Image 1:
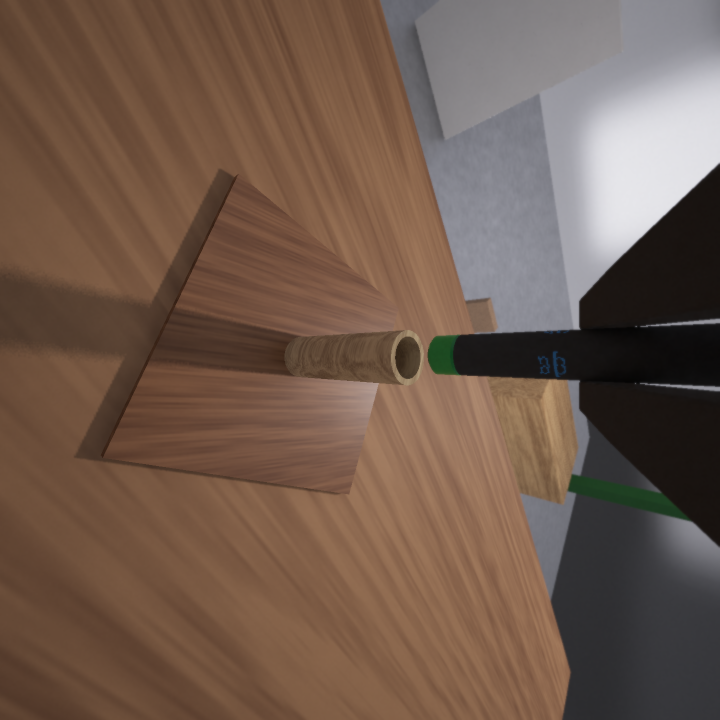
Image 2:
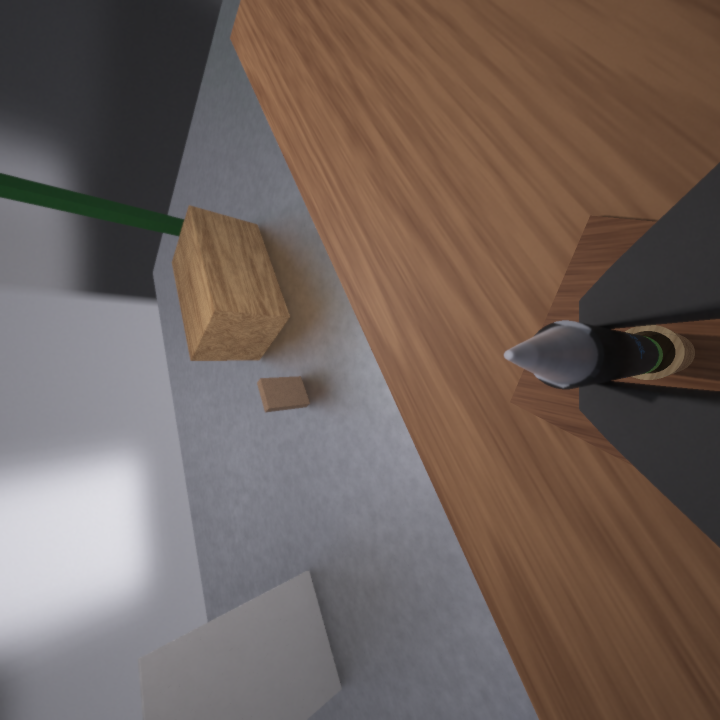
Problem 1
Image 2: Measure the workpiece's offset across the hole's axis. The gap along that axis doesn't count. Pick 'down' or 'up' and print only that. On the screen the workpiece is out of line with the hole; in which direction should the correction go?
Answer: up
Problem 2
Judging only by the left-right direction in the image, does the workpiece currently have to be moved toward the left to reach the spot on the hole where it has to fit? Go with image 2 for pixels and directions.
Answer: No
